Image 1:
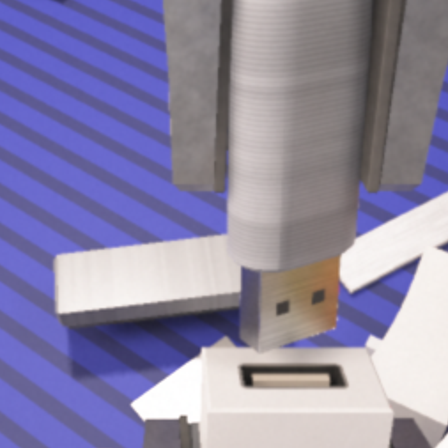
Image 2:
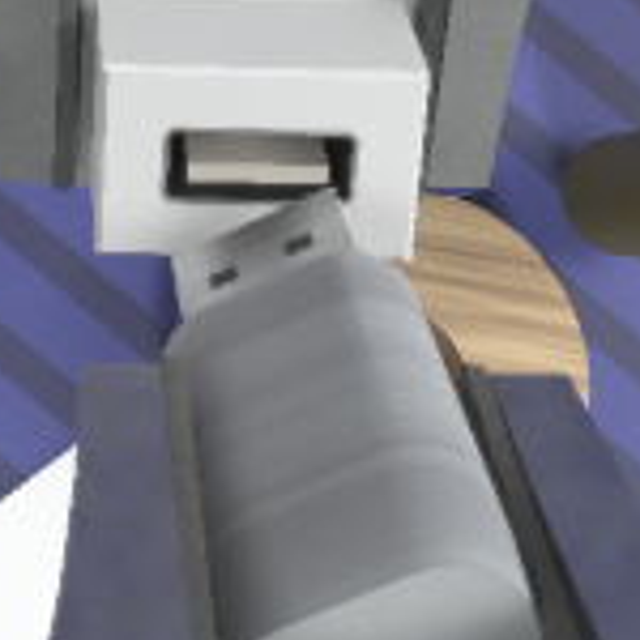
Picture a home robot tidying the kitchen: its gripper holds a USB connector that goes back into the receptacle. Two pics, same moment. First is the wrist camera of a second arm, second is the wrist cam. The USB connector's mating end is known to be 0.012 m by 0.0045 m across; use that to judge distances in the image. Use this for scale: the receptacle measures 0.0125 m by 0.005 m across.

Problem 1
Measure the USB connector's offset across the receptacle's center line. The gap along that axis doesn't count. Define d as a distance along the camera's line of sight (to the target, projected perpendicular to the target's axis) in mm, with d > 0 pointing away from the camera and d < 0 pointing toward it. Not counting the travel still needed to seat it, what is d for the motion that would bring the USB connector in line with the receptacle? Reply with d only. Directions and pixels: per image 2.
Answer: -4.0

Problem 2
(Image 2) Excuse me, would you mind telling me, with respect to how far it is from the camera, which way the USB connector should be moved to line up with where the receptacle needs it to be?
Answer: Nearer the camera

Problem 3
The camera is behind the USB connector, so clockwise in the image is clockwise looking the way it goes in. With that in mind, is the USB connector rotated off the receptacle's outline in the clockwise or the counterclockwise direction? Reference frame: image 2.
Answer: It's rotated off in the counterclockwise direction.

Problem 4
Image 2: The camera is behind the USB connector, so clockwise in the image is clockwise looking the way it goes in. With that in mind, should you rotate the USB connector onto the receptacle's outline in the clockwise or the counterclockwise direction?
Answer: Rotate it in the clockwise direction.

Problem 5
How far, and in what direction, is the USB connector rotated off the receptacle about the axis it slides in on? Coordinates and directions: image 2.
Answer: 28 degrees counterclockwise

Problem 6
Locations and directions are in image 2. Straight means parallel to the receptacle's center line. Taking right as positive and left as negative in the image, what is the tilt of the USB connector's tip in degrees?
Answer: -2°

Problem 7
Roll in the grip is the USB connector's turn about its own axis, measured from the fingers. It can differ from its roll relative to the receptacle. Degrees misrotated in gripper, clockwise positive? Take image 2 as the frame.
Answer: -28°

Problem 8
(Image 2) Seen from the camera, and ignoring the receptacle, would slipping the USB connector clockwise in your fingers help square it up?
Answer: Yes

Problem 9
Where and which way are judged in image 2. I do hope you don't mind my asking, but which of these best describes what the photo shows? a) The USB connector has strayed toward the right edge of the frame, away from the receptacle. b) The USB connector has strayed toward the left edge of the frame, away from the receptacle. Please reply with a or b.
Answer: b

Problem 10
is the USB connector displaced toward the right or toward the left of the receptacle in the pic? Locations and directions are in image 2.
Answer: toward the left
